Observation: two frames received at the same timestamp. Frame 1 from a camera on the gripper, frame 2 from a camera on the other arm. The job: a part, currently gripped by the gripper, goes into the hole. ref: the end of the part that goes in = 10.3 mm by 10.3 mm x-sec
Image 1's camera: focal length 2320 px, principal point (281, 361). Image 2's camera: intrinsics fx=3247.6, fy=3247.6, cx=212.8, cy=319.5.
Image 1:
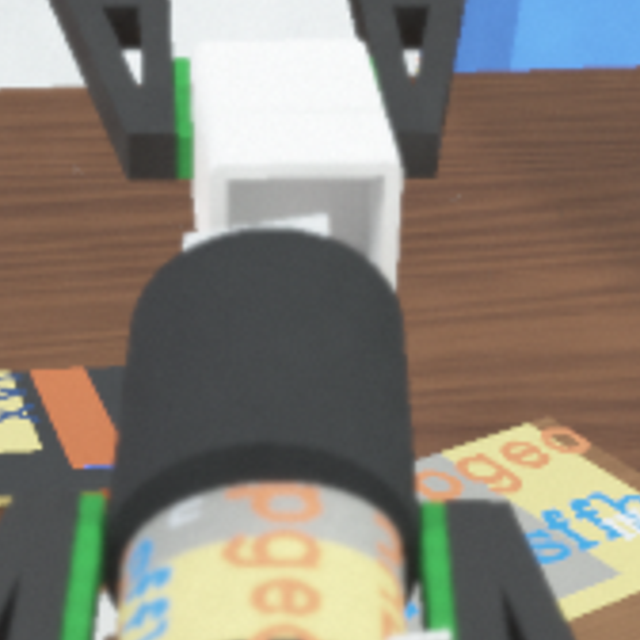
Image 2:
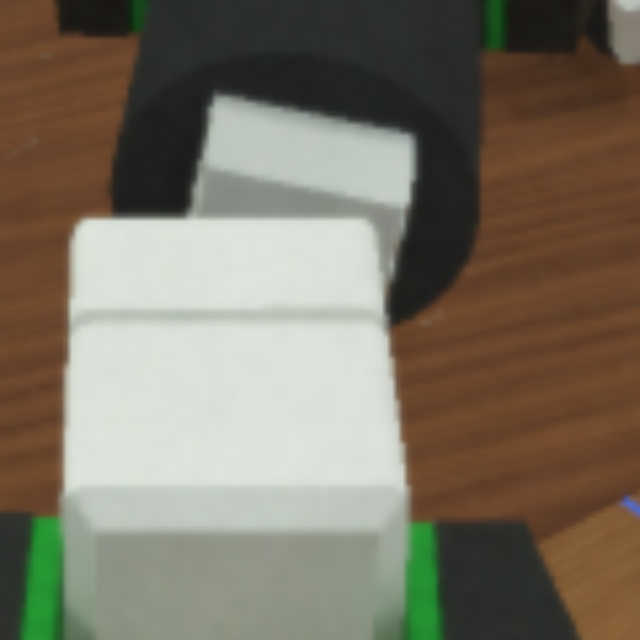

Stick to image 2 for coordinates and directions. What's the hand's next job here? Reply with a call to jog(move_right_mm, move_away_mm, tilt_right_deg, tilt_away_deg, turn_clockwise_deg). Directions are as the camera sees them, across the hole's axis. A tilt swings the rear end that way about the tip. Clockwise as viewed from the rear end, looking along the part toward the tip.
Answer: jog(-3.3, 0.3, -5, 0, 10)
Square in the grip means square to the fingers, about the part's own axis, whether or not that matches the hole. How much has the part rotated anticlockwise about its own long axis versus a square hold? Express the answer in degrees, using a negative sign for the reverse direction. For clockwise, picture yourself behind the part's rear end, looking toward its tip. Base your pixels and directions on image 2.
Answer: +10
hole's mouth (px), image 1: (303, 248)
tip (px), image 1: (267, 283)
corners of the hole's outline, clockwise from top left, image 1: (226, 178), (385, 176), (378, 314), (224, 318)
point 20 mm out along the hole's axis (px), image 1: (332, 387)
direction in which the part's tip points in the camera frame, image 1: [0.01, -0.51, 0.86]
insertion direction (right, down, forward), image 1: [-0.09, -0.51, 0.86]
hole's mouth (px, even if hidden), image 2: (223, 347)
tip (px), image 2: (286, 272)
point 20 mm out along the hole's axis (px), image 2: (215, 153)
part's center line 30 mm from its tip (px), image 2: (316, 14)
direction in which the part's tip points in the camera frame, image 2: [-0.08, 0.51, -0.86]
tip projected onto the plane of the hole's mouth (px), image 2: (291, 338)
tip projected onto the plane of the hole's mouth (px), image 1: (260, 242)
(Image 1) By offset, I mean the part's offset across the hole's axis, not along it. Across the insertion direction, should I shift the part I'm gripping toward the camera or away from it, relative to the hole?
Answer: I should shift it away from the camera.
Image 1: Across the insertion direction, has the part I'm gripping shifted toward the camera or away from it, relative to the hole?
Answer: It has shifted toward the camera.
